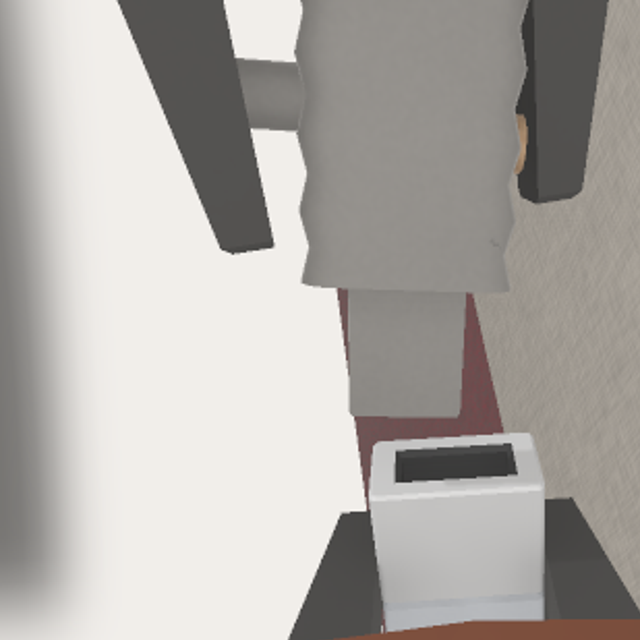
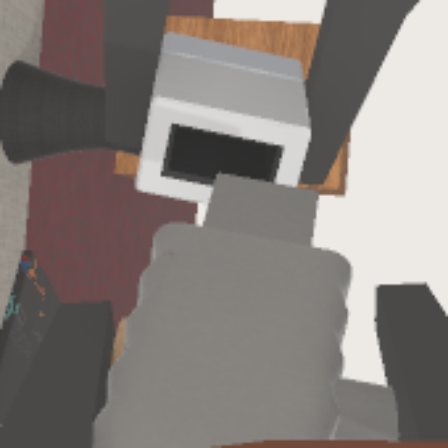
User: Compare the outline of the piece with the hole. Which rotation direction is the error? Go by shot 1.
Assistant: Counterclockwise
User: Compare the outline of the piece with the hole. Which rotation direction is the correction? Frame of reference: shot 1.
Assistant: Clockwise
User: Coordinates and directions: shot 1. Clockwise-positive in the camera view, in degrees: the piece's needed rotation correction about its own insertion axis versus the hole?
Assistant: 5°
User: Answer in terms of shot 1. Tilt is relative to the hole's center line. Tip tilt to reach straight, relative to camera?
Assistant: 9° away from the camera.
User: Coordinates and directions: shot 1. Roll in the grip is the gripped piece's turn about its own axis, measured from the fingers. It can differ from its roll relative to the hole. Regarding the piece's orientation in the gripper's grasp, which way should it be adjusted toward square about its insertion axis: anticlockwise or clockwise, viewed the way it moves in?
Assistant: Anticlockwise
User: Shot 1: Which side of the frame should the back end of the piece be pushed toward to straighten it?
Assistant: Left
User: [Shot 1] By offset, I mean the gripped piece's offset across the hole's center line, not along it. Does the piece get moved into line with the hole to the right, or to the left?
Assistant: right
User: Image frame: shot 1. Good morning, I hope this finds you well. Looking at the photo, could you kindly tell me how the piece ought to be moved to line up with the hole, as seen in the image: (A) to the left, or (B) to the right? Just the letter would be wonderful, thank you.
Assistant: B
